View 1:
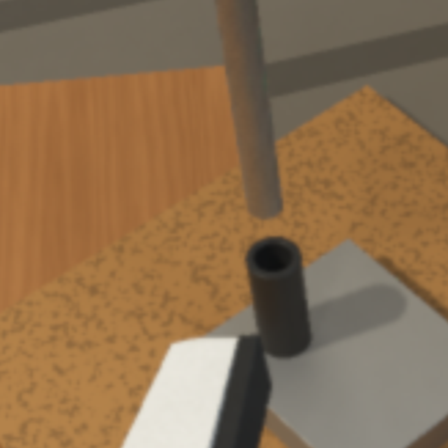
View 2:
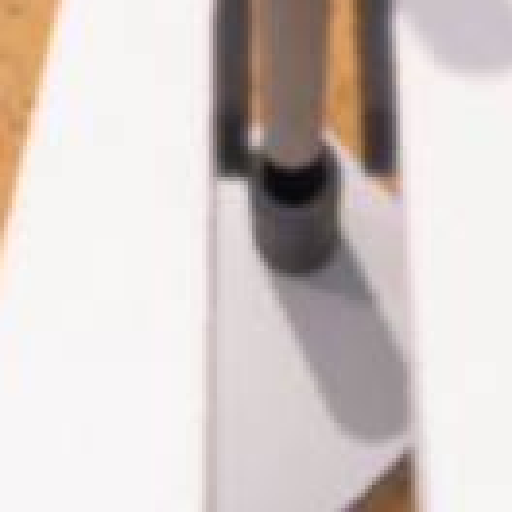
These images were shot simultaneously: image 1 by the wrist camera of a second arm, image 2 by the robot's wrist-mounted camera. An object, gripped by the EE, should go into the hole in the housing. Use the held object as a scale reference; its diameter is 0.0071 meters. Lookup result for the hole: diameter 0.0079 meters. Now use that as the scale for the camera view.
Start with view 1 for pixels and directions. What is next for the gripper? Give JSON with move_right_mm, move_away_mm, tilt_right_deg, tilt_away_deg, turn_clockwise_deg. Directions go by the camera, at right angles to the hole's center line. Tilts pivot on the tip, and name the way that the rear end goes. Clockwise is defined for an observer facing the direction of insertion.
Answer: {"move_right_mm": 0.2, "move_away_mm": 0.1, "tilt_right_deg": 0, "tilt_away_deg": -1, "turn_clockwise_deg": 0}
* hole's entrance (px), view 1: (273, 256)
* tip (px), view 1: (265, 206)
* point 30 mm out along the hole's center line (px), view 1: (258, 154)
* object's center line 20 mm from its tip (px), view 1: (254, 133)
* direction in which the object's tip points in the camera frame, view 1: [-0.06, 0.59, 0.81]
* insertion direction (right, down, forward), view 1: [-0.06, 0.58, 0.81]
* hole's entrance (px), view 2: (294, 174)
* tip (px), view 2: (291, 136)
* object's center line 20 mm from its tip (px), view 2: (292, 80)
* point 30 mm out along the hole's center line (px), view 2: (292, 98)
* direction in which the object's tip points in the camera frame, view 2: [0.03, 0.43, 0.90]
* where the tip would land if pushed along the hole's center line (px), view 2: (292, 173)
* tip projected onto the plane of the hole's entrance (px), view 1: (272, 256)
